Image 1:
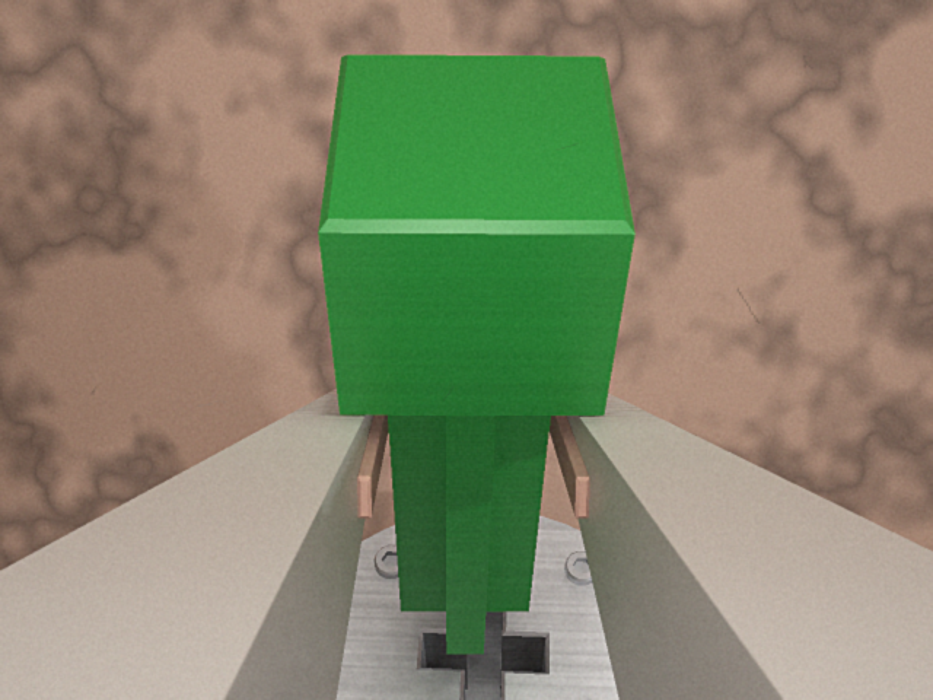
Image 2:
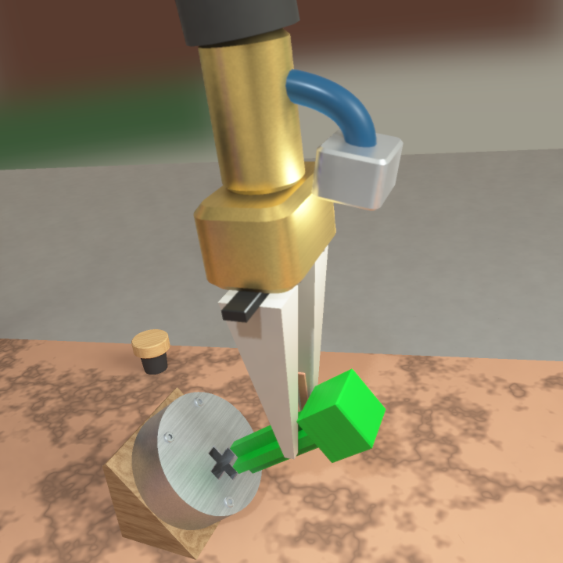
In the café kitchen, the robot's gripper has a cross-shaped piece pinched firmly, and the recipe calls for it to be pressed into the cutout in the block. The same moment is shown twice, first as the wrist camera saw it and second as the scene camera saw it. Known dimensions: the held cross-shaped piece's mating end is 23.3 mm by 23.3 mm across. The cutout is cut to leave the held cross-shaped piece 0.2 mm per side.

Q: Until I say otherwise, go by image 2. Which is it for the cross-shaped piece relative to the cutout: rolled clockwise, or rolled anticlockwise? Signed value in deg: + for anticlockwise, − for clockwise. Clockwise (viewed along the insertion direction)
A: 3

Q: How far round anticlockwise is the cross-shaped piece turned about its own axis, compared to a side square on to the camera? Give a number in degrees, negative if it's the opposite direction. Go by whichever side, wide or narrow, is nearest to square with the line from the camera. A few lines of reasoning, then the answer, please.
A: Across its leading end, its midline runs from (231, 444) to (254, 470)
Square to the camera, that would run from (236, 440) to (249, 474)
So it's rolled about 28° anticlockwise
So: 28

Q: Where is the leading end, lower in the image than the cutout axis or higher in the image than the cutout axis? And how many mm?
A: lower, 3.3 mm

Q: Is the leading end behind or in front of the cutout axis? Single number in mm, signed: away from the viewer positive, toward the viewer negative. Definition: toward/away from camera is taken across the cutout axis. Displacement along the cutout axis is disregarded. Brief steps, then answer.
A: Image 2: leading end at (243, 457), cutout at (223, 462)
Image 1: leading end at (464, 595), cutout at (483, 650)
Let g be the gap along the axis, d the offset away from image 2's camera, and s the offset downward in image 2
s ≈ 3.3 mm
In image 2 it looks 12.7 mm out along the axis: 0.66 g + 0.75 d = 12.7
In image 1 it looks -3.5 mm across the axis (right is positive): -0.93 d + 0.37 s = -3.5
Solving: g = 13.5 mm, d = 5.1 mm
So: 5.1
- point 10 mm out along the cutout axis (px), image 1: (483, 629)
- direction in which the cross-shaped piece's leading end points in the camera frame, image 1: [-0.01, 0.68, 0.74]
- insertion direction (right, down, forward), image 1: [0.01, 0.62, 0.79]
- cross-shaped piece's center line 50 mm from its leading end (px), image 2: (296, 434)
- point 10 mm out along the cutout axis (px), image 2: (232, 457)
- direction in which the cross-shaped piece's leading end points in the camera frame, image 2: [-0.68, 0.45, 0.58]
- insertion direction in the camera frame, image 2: [-0.64, 0.51, 0.57]
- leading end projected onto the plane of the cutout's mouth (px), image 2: (231, 464)
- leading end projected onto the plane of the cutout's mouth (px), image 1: (465, 625)
